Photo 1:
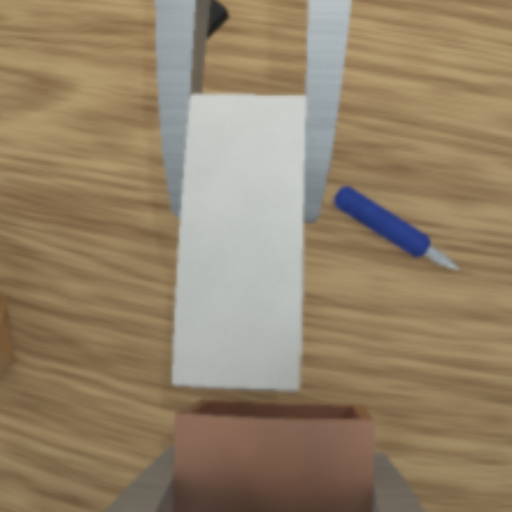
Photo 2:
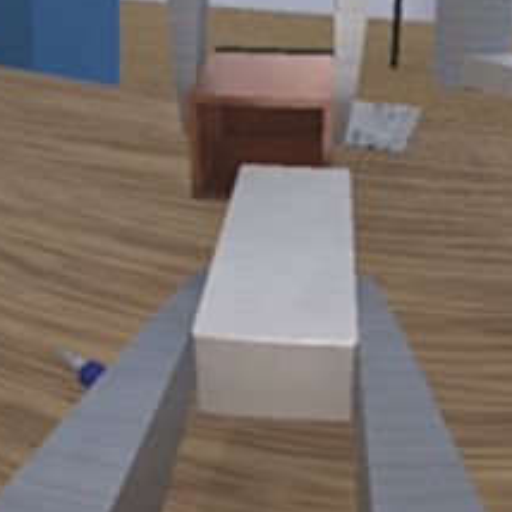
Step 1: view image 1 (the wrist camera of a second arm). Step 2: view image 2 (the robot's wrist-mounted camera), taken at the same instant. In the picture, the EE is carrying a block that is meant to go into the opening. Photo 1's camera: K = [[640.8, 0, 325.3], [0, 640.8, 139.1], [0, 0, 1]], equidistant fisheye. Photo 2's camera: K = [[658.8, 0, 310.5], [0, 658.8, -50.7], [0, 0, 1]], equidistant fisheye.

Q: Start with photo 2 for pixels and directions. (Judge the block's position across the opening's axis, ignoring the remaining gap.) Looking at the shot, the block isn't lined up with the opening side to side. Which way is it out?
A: Right
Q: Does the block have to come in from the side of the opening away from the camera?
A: Yes
